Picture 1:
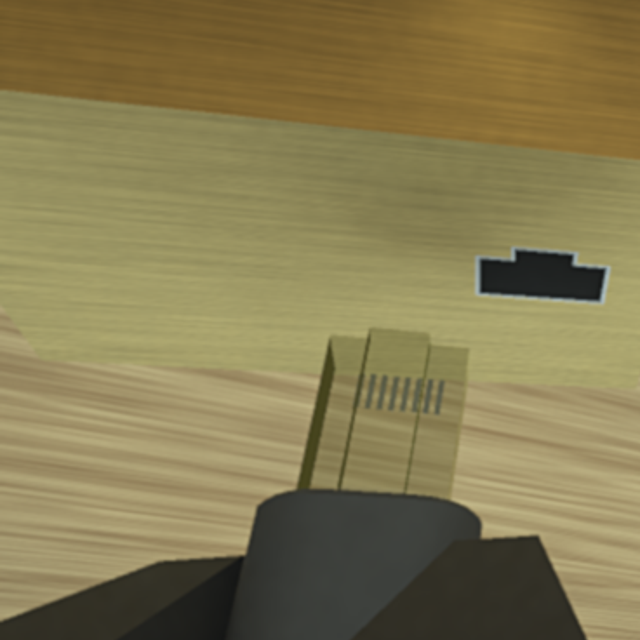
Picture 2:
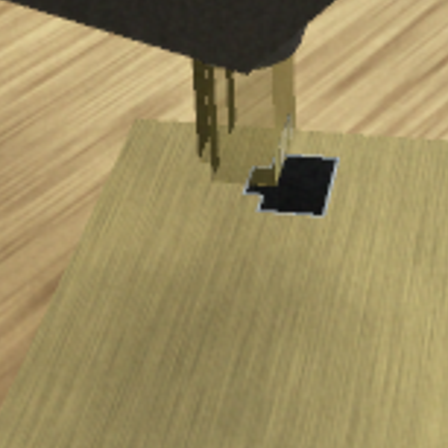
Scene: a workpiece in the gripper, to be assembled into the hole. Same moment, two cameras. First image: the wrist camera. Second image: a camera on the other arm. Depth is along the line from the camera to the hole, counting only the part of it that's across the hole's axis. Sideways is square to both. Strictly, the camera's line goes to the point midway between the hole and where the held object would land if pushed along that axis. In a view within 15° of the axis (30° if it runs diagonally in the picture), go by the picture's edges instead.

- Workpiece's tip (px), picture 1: x=402, y=356
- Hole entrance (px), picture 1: x=542, y=280
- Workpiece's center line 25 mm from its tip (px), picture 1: x=352, y=631
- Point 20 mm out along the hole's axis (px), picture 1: x=529, y=465
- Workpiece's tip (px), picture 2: x=254, y=154
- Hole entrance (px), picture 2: x=299, y=184
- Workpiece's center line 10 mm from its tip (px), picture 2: x=251, y=72
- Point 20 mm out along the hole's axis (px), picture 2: x=298, y=27
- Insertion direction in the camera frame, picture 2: [0.03, 0.78, 0.63]
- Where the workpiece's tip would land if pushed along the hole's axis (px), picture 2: x=256, y=239
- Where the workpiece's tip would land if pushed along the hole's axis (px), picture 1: x=416, y=256
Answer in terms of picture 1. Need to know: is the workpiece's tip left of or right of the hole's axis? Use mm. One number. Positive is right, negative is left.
-11.9
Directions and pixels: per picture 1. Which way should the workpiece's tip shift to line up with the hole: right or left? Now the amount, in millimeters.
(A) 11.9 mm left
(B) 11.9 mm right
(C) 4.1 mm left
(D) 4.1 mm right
B
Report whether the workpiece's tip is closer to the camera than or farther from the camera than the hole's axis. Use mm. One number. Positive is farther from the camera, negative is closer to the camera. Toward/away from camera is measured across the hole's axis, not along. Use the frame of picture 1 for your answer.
-2.3
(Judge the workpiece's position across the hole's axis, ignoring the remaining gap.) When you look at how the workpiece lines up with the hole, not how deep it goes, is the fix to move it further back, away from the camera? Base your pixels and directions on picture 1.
Yes
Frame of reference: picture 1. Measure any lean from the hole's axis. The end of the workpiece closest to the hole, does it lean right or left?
It leans right.
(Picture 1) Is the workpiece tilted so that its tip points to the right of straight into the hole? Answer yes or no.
yes
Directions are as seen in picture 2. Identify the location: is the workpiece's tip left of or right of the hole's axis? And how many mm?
Left, 4.8 mm
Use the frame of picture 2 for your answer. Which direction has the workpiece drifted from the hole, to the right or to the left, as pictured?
It has drifted to the left.
